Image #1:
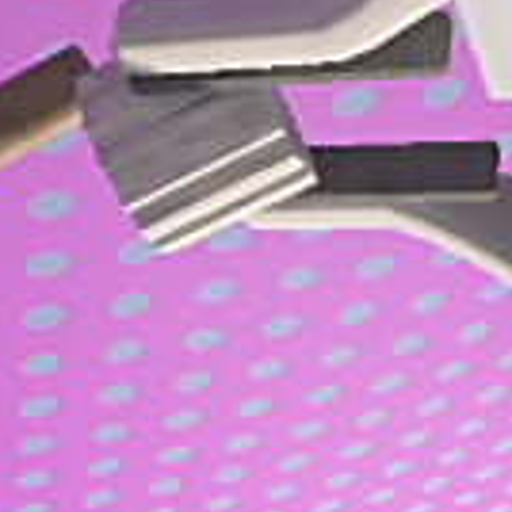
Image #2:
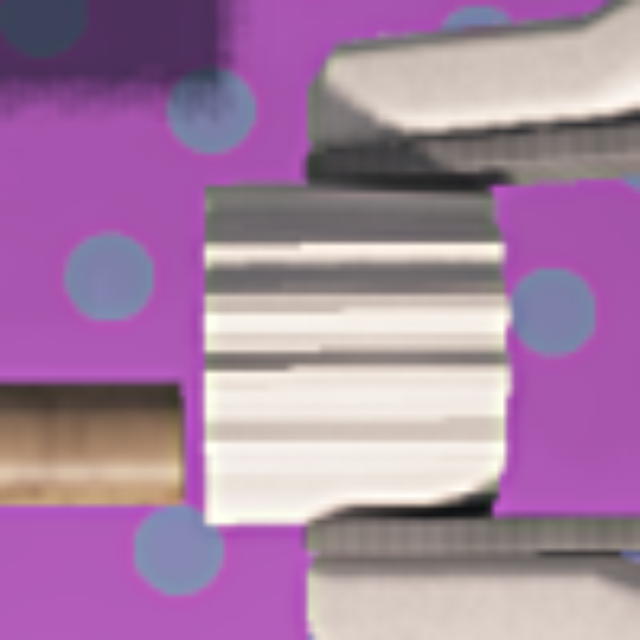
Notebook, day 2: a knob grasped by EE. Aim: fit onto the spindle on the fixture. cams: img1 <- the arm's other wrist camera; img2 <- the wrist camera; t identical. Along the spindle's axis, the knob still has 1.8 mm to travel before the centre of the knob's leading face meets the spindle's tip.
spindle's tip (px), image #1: (90, 77)
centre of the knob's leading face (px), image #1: (124, 164)
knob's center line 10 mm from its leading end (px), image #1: (210, 121)
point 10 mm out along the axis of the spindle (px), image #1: (168, 36)
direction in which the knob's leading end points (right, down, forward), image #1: [-0.87, 0.42, 0.26]
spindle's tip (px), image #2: (183, 442)
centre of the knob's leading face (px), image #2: (206, 353)
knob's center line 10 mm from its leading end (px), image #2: (372, 352)
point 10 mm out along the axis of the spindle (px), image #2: (330, 442)
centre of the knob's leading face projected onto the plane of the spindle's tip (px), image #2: (177, 354)
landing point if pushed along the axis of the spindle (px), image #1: (109, 172)

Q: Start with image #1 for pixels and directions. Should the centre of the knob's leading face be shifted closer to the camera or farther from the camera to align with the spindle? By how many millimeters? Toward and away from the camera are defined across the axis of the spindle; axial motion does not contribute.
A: 14 mm farther

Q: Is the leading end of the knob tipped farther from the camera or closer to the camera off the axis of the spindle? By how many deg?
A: 0°
